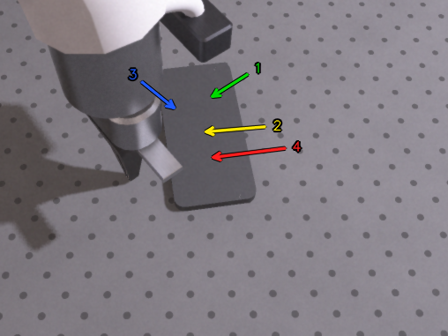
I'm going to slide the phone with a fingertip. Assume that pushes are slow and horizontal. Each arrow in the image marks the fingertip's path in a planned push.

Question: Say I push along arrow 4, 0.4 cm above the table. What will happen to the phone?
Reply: It slides, and turns clockwise by about 20° (seen from above).
